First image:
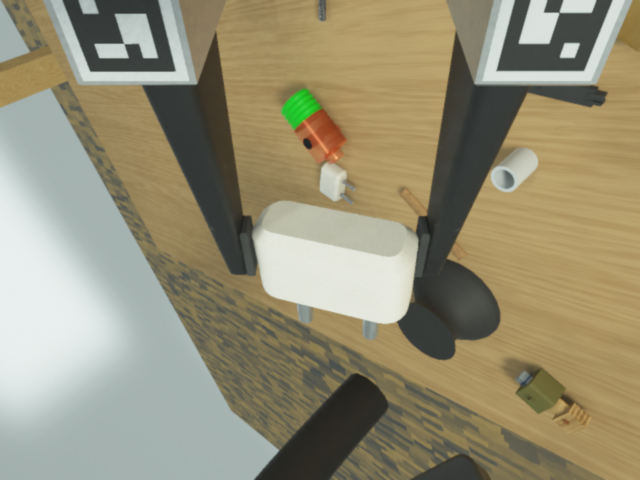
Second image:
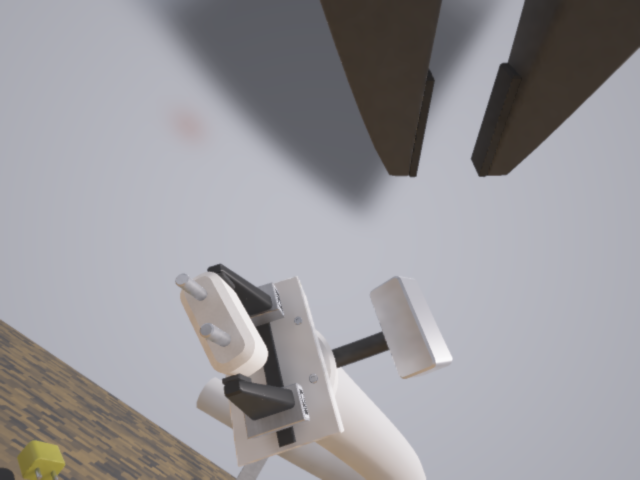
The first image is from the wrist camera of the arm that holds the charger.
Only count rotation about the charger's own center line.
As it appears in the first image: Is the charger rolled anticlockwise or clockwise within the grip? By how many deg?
17° clockwise
